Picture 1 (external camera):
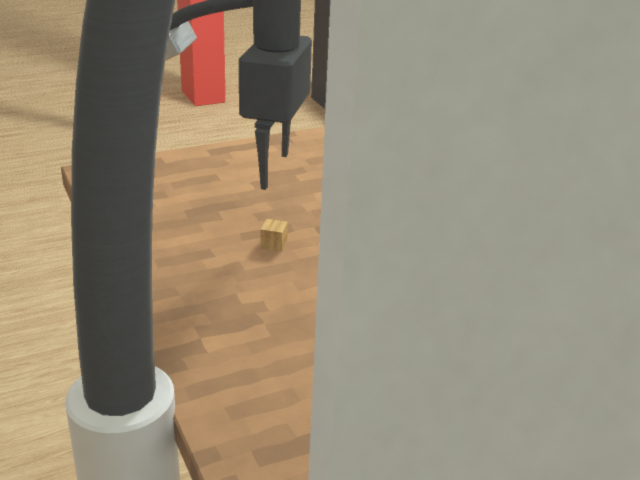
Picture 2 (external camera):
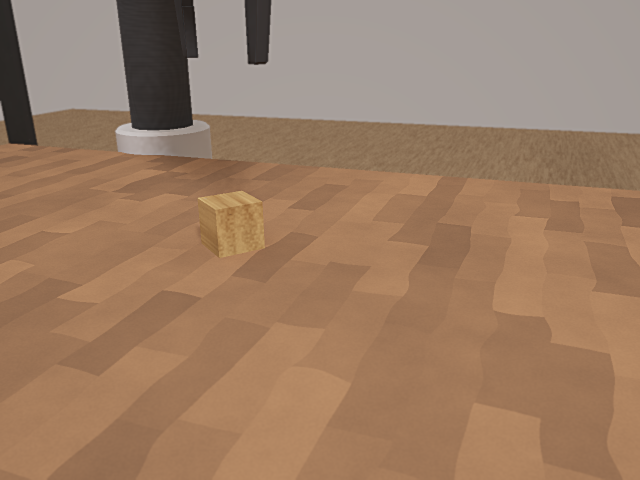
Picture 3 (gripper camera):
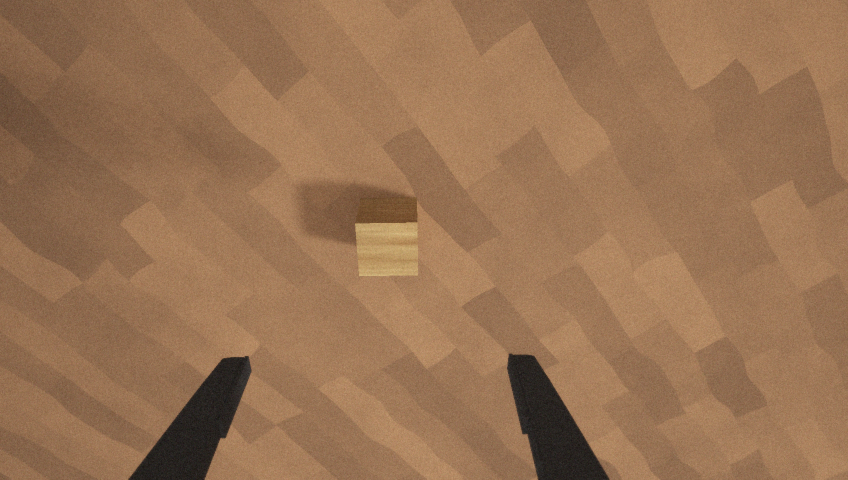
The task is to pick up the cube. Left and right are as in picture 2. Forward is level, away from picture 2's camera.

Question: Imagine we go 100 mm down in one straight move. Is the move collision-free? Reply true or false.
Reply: false
